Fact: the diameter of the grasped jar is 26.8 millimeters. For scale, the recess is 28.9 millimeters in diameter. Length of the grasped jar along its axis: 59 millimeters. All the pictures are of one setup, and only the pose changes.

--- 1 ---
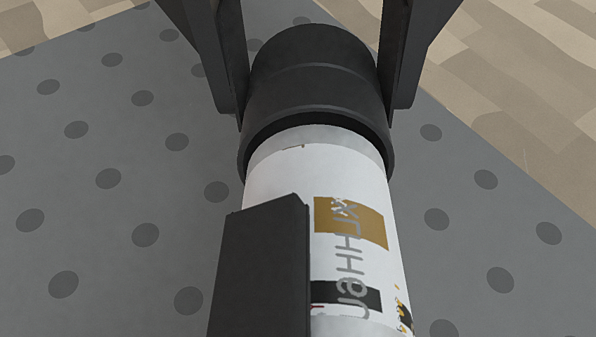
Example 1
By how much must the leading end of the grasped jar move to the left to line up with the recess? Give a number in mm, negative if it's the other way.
0.0
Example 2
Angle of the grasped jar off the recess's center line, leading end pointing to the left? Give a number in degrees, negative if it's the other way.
0.0
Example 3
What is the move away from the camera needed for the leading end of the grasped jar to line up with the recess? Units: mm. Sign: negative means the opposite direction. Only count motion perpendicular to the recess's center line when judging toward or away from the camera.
0.0
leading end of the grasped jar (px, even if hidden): (315, 170)
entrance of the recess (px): (315, 169)

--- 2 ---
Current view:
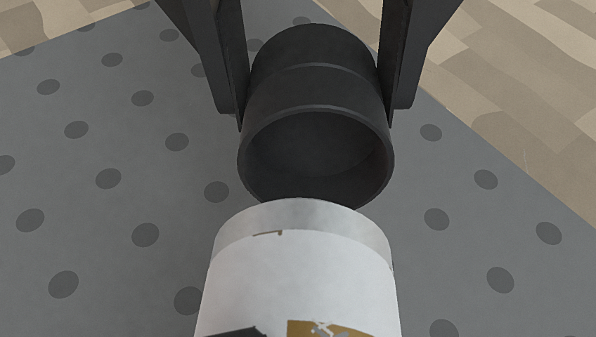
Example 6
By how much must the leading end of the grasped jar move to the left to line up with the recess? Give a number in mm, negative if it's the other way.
-2.5
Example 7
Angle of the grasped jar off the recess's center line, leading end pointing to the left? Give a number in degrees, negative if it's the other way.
-1.8
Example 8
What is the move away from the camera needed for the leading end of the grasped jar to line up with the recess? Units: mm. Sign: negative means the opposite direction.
5.0
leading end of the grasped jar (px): (302, 246)
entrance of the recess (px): (315, 169)
